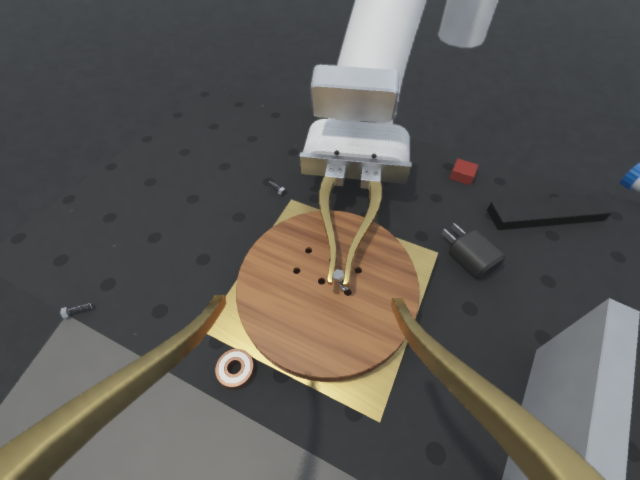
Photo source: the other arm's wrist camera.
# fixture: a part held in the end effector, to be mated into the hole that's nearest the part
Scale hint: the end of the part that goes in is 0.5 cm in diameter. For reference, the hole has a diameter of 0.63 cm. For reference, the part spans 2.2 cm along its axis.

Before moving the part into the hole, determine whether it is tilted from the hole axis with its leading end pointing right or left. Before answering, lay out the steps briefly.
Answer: Leading end at (345, 287)
20 mm back along its center line: (338, 275)
If it were straight, that would be at (346, 275)
The difference has a component of 7.8 px left
At about 1.38 px/mm, that's 7.8 / 1.38 = 5.7 mm
Its rear end leans asin(5.7 / 20) = 17° that way, so its leading end points right
Final answer: right

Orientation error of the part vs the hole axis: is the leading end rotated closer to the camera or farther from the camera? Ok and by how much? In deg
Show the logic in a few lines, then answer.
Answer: Leading end at (345, 287)
20 mm back along its center line: (338, 275)
If it were straight, that would be at (346, 275)
The difference has a component of 0.3 px farther from the camera
At about 1.22 px/mm, that's 0.3 / 1.22 = 0.2 mm
Its rear end leans asin(0.2 / 20) = 1° that way, so its leading end points closer to the camera
Final answer: 1° closer

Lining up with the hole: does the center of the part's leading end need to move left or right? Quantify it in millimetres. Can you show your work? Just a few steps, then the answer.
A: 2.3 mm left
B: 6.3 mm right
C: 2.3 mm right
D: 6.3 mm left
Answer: Leading end at (345, 287), hole at (347, 292)
Gap along the axis ≈ 4.1 mm
Pushed straight in, it lands at (345, 289)
Its miss has a component of 3.0 px left
Scale that way ≈ 1.28 px/mm
Offset = 3.0 / 1.28 = 2.3 mm
Final answer: C

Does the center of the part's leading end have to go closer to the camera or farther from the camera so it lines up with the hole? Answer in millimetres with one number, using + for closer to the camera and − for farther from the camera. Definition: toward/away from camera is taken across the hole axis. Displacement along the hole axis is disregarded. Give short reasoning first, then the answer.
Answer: Leading end at (345, 287), hole at (347, 292)
Gap along the axis ≈ 4.1 mm
Pushed straight in, it lands at (345, 289)
Its miss has a component of 2.0 px farther from the camera
Scale that way ≈ 1.17 px/mm
Offset = 2.0 / 1.17 = 1.7 mm
Final answer: 1.7
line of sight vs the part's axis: 31°
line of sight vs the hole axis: 25°
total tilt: 16°
